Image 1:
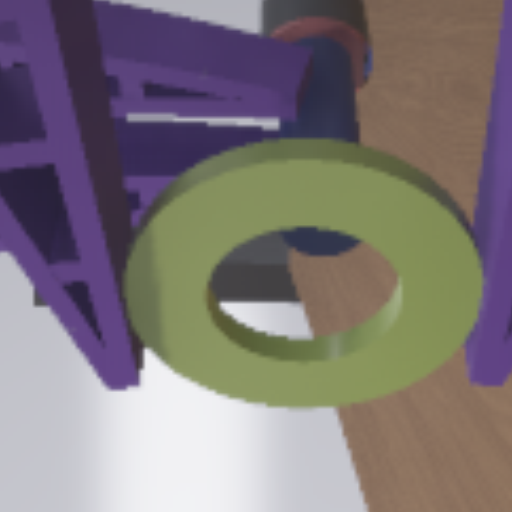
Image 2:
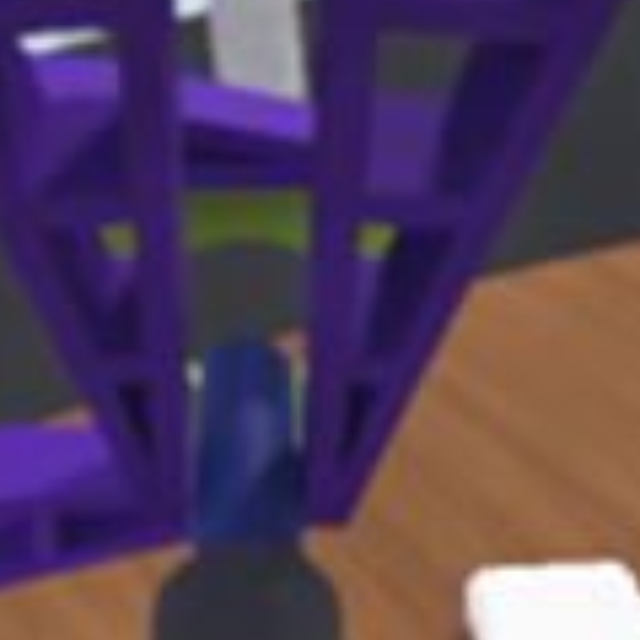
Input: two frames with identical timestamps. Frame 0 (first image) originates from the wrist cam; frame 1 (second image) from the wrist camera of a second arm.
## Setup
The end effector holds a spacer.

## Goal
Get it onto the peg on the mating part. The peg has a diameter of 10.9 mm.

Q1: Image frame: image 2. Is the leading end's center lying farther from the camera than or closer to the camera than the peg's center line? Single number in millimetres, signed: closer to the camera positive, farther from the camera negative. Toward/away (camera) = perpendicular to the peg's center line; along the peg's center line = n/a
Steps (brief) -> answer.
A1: Image 2: leading end at (247, 320), peg at (247, 378)
Image 1: leading end at (303, 274), peg at (323, 225)
Let g be the gap along the axis, d the offset away from image 2's camera, and s the offset to the right in image 2
s ≈ 0.0 mm
In image 2 it looks 7.1 mm out along the axis: 0.51 g - 0.86 d = 7.1
In image 1 it looks 5.9 mm out along the axis: 0.64 g + 0.03 d + 0.77 s = 5.9
Solving: g = 9.3 mm, d = -2.7 mm
Answer: 2.7
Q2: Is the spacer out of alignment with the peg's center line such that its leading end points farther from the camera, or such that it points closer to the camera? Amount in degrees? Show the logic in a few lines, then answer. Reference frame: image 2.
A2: Leading end at (247, 320)
10 mm back along its center line: (246, 283)
If it were straight, that would be at (247, 283)
The difference has a component of 0.5 px closer to the camera
At about 6.9 px/mm, that's 0.5 / 6.9 = 0.1 mm
Its tail end leans asin(0.1 / 10) = 1° that way, so its leading end points farther from the camera
Answer: farther, 1 degree
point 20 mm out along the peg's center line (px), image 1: (329, 337)
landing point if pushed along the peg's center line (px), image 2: (246, 358)
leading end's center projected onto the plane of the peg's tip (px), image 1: (302, 225)
